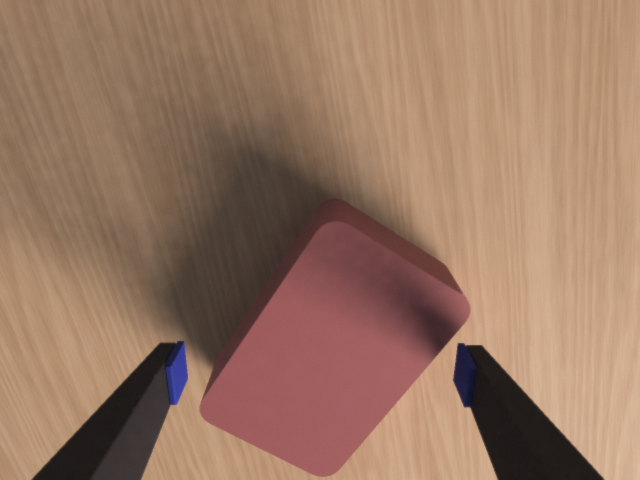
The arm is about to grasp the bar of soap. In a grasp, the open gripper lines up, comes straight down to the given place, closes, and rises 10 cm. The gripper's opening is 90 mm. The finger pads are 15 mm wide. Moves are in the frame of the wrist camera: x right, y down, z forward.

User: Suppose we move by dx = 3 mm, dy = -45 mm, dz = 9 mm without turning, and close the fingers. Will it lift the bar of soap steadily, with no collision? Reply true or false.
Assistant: false

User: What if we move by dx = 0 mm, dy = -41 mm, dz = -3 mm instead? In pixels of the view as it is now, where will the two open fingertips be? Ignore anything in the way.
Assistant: [183, 237] and [457, 239]

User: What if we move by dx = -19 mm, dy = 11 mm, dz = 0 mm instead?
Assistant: [130, 393] and [398, 395]

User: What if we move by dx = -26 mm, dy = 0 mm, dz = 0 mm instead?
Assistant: [108, 359] and [376, 361]

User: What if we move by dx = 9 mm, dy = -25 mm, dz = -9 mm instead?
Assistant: [206, 288] and [489, 291]

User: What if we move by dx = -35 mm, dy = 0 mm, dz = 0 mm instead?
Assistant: [83, 359] and [351, 361]

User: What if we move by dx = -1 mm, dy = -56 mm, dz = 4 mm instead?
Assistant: [187, 193] and [449, 195]
